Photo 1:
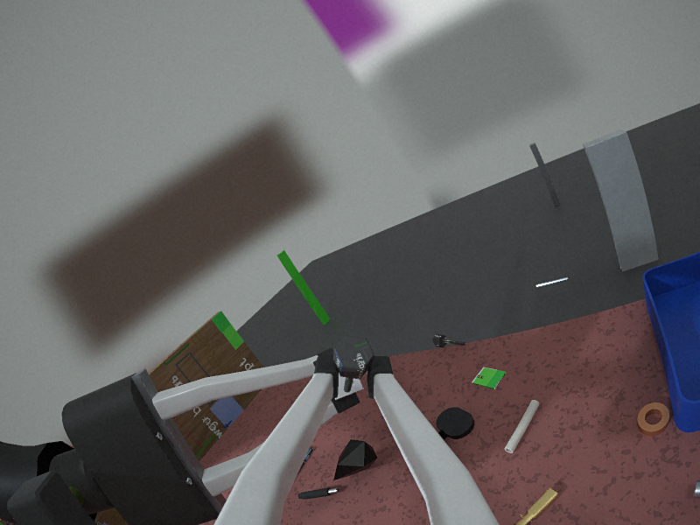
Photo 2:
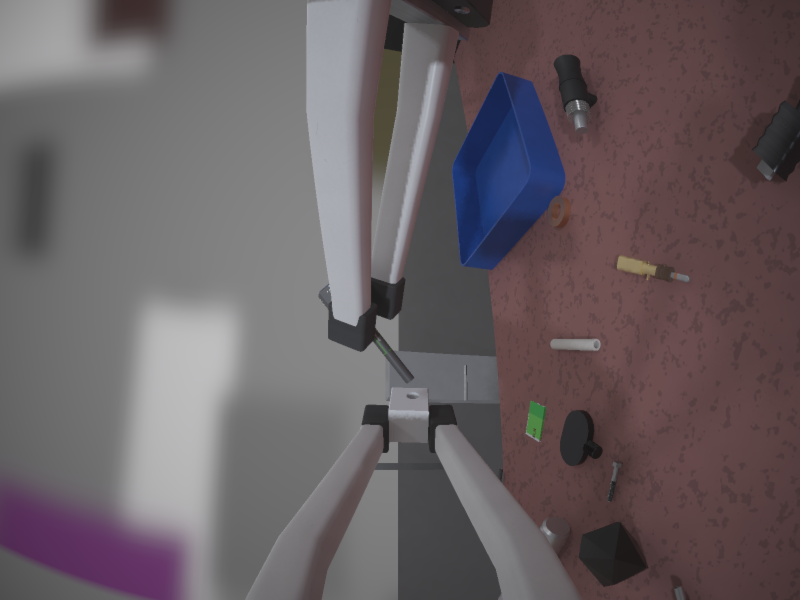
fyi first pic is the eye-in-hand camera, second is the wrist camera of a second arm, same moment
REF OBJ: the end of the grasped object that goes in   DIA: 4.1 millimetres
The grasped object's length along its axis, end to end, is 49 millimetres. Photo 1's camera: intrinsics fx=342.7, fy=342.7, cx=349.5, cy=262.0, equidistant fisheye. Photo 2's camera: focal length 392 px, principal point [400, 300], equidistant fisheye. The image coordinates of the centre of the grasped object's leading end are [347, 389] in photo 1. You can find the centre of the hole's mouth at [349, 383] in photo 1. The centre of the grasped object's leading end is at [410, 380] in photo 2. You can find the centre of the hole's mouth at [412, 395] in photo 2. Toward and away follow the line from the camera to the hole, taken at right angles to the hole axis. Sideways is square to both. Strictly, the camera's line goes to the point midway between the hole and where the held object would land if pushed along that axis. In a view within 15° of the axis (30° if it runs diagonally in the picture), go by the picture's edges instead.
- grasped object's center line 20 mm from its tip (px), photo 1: [349, 376]
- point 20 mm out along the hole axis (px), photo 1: [355, 396]
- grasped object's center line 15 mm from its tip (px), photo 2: [387, 351]
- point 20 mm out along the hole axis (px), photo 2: [413, 352]
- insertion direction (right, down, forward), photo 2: [0.01, 0.95, 0.32]
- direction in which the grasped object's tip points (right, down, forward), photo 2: [0.61, 0.79, 0.03]
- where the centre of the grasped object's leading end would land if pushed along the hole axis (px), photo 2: [410, 399]
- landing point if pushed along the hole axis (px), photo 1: [345, 384]

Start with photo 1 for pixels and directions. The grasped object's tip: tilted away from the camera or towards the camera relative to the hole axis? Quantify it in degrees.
39 degrees away

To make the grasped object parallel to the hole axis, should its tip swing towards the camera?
yes

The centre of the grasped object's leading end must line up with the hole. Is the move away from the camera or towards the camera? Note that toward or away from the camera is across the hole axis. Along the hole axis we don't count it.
away

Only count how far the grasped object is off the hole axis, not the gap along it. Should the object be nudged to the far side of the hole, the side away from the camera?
Yes

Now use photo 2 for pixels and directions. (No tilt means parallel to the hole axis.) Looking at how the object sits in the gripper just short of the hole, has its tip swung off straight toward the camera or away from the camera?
Its tip has swung 15° toward the camera.

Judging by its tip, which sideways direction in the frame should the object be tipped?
Left
